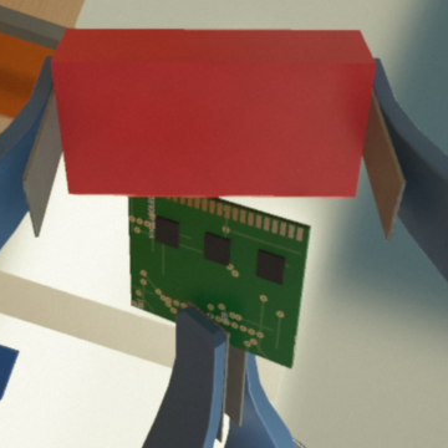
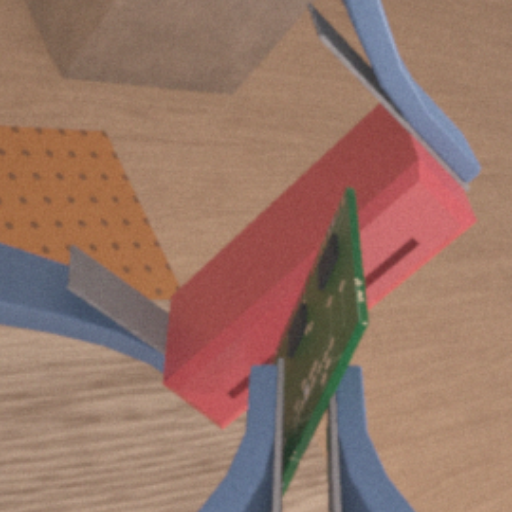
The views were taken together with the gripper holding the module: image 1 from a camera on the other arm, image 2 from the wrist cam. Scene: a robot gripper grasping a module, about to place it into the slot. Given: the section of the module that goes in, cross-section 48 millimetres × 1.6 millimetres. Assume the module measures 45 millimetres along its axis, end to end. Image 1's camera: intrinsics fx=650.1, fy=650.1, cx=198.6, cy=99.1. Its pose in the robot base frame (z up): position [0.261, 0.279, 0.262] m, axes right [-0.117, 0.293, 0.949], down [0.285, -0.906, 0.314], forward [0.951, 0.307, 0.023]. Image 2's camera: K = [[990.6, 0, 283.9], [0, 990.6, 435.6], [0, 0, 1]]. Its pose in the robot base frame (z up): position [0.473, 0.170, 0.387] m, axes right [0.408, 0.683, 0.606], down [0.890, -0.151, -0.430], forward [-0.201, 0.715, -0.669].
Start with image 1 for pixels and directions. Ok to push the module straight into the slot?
No. Swing the module's tail end 3° farther from the camera, pivoting on its leading end. Roll it 25° clockwise, as seen from its tail end. Shift the module 1.4 mm left and 6.5 mm farther from the camera. Then push it straight in.

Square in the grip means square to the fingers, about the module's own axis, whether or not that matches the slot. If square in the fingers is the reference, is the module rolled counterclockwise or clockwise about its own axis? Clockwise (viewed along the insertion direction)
Clockwise
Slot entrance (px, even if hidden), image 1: [208, 175]
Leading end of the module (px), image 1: [213, 197]
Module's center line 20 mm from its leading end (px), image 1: [211, 262]
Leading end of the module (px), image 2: [300, 302]
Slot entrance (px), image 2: [318, 322]
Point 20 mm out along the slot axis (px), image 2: [325, 383]
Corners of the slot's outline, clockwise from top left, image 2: [226, 393], [412, 237], [419, 244], [233, 399]
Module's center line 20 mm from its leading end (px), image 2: [300, 360]
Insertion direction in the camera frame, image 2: [-0.04, -0.62, 0.78]
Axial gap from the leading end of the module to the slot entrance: 1.8 mm
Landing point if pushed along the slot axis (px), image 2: [299, 297]
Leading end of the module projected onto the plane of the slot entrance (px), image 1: [213, 191]

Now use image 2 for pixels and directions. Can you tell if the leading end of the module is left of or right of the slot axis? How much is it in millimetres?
2.9 mm left

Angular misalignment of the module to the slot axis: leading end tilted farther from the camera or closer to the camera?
Farther

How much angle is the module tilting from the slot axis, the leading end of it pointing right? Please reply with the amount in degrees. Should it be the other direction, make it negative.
+3

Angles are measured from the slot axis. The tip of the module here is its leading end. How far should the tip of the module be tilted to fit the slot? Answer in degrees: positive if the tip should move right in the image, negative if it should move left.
-3°
